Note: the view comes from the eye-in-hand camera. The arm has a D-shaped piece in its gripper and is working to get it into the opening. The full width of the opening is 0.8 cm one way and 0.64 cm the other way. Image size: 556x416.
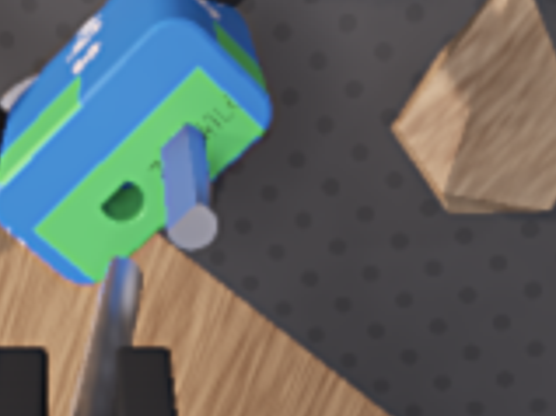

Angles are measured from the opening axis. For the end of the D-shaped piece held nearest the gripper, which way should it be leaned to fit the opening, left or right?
right
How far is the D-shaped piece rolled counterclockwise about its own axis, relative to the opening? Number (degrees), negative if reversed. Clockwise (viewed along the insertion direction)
+26
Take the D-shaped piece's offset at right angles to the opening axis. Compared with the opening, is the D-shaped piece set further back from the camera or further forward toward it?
Further forward
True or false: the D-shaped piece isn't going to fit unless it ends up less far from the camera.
False
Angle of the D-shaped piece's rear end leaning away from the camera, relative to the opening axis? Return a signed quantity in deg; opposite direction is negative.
-3
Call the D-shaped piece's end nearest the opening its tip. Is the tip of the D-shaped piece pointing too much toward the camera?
No
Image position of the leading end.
[118, 279]
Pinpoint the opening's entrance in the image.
[122, 202]
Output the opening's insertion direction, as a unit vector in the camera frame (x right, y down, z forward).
[0.00, -0.54, 0.84]
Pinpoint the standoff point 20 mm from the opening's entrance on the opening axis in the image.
[123, 254]
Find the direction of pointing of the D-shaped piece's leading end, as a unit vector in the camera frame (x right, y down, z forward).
[0.09, -0.50, 0.86]
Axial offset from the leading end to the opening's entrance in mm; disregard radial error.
37.3 mm
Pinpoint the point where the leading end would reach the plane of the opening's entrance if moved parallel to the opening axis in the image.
[118, 177]
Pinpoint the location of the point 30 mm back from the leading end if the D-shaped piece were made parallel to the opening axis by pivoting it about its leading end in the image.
[118, 390]
